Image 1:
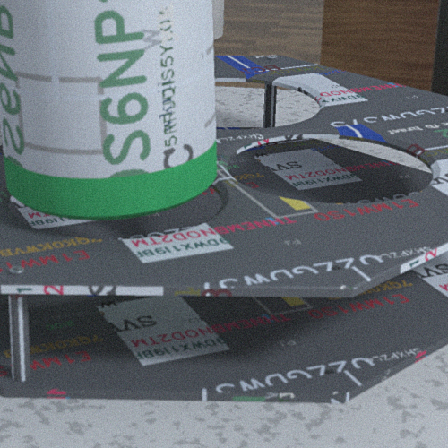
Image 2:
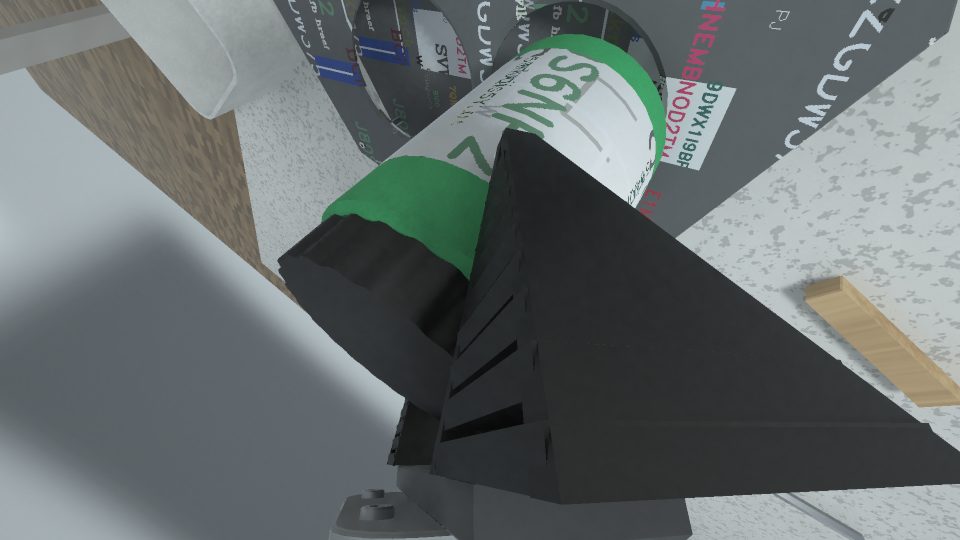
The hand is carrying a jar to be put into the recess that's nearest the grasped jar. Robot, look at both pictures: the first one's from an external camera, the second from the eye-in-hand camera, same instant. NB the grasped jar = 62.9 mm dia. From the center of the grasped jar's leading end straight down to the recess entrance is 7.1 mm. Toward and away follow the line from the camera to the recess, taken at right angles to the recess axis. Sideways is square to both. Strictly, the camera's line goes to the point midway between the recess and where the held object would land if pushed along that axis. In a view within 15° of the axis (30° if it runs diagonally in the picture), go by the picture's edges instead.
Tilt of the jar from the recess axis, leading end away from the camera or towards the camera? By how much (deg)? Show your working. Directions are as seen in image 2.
If it were straight, the jar would be seen about 32° from end-on
It's seen about 35° from end-on
Its back end leans 35 - 32 = 3° away from the camera, so its leading end points towards the camera
Final answer: towards, 3°
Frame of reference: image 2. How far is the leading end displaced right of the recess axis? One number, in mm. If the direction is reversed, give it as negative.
7.4
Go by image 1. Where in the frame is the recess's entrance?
(114, 194)
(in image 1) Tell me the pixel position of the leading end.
(111, 181)
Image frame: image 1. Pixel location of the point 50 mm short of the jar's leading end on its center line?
(100, 17)
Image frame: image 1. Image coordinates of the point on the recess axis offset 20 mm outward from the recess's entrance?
(114, 132)
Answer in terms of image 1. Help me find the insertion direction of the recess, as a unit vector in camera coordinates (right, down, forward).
[0.02, 0.92, 0.40]
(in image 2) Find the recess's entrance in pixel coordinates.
(564, 109)
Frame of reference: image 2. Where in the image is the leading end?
(572, 131)
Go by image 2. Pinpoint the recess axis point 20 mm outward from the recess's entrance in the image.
(540, 134)
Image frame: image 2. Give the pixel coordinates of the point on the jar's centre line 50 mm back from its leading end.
(502, 215)
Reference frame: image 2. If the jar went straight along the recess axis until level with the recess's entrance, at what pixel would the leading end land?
(579, 122)
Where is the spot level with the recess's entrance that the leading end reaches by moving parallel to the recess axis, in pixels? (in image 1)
(111, 203)
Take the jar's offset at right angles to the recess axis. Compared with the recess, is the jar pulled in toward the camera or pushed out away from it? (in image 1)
Pulled in
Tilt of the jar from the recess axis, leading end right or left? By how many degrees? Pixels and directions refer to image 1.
right, 3°
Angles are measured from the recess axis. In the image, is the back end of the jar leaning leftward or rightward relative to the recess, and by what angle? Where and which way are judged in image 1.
Leftward, 3°
